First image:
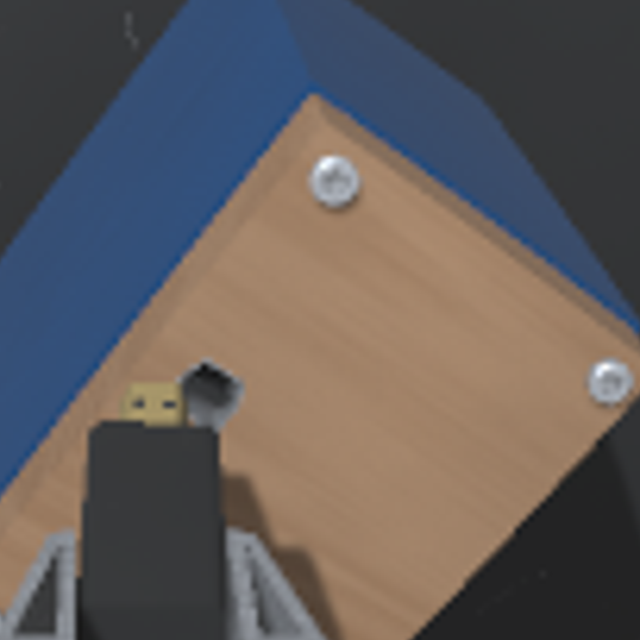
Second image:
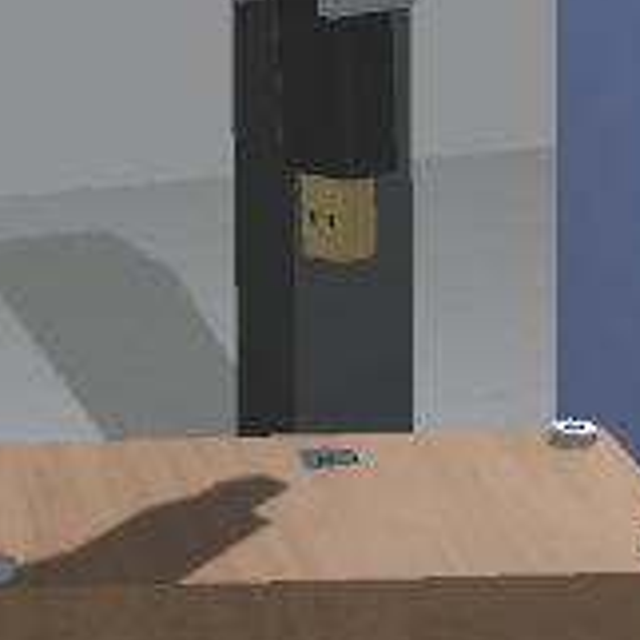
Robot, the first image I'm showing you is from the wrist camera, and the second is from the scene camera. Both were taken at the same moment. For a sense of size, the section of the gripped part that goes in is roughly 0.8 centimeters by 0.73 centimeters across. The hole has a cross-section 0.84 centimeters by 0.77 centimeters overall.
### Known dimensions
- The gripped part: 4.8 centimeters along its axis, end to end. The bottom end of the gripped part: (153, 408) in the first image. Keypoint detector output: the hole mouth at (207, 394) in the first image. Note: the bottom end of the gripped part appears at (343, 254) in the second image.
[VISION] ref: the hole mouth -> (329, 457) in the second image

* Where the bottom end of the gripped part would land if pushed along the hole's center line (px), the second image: (344, 429)
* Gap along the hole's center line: 2.52 cm
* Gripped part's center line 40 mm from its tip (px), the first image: (151, 601)
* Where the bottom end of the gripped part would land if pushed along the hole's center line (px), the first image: (149, 321)
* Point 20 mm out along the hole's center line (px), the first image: (216, 466)
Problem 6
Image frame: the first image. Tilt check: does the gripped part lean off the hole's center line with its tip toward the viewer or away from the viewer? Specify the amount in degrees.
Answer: Toward, 1°
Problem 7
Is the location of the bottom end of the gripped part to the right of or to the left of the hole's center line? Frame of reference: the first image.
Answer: Left
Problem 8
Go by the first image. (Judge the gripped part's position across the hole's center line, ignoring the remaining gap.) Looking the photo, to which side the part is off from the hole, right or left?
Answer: Left
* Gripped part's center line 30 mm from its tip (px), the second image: (335, 43)
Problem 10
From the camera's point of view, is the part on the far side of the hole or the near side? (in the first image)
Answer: The near side
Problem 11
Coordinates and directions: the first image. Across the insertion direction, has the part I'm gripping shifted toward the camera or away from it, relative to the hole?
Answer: It has shifted toward the camera.
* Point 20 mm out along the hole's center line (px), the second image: (327, 315)
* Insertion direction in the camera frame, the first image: [0.01, -0.54, 0.84]
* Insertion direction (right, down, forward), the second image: [0.03, 0.99, 0.13]
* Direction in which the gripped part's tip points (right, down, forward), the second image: [0.06, 0.99, 0.11]
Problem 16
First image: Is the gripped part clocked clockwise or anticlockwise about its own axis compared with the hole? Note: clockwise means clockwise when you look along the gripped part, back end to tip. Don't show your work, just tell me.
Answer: Anticlockwise
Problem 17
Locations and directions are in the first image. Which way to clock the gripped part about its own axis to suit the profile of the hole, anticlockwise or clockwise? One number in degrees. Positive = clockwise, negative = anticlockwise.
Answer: 34
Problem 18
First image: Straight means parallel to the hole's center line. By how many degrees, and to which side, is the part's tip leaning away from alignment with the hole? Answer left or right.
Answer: 2 degrees, right
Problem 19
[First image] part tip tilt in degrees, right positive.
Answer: 2
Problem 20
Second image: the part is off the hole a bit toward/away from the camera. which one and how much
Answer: away, 13.4 mm
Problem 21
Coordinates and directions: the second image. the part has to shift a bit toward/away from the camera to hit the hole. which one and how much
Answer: toward, 13.4 mm
